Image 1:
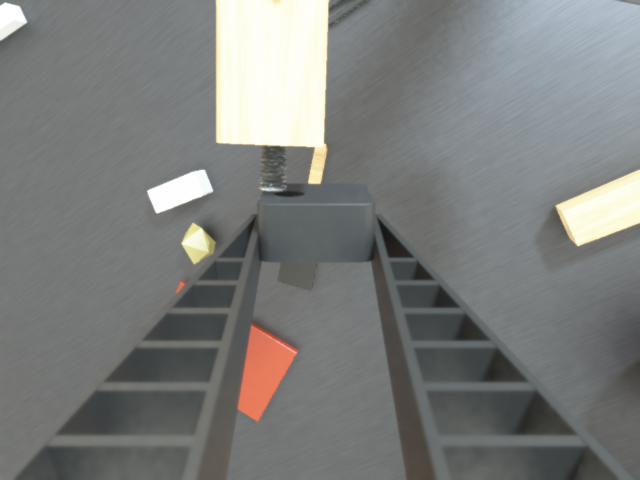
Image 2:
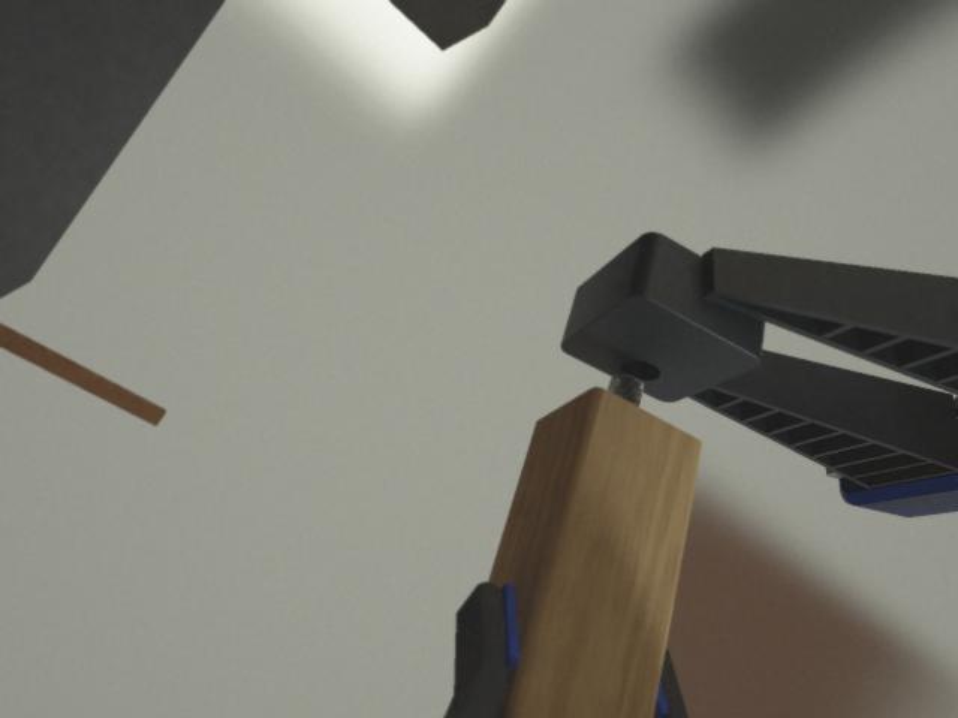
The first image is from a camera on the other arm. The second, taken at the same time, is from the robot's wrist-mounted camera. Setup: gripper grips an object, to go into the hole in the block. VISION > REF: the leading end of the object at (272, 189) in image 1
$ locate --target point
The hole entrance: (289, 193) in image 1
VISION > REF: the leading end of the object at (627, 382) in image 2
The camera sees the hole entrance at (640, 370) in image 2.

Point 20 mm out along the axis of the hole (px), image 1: (288, 122)
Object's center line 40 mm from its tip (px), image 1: (275, 40)
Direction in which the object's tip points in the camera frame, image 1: [-0.04, 0.97, 0.24]
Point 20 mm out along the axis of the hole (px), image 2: (622, 451)
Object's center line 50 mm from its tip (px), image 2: (574, 596)
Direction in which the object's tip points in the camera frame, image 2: [0.31, -0.82, 0.48]
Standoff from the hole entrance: 1.3 mm
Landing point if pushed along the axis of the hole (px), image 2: (628, 377)
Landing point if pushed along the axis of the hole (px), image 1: (272, 193)

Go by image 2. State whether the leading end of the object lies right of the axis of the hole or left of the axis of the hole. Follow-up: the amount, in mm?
Left, 2.3 mm

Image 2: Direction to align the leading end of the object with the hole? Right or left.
Right

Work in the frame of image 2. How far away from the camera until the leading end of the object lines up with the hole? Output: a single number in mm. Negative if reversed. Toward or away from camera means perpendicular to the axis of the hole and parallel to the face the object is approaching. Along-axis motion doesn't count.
-4.2

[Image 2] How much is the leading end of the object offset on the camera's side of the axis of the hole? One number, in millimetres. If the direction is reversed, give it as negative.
-4.2

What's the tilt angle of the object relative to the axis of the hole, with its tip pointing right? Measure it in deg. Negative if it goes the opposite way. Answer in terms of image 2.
1

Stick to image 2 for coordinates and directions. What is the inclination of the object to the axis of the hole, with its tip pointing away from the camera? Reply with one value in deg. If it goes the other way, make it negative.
3

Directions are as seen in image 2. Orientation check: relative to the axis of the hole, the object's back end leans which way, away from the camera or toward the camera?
Toward

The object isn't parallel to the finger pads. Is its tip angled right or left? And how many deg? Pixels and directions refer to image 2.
Right, 3°

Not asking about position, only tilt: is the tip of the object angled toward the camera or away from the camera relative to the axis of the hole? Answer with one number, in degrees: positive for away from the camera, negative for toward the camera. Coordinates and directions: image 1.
-2

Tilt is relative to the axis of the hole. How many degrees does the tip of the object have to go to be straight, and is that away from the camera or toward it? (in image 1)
2°, away from the camera

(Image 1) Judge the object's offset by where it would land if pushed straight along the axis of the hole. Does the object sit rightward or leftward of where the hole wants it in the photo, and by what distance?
Leftward, 4.7 mm
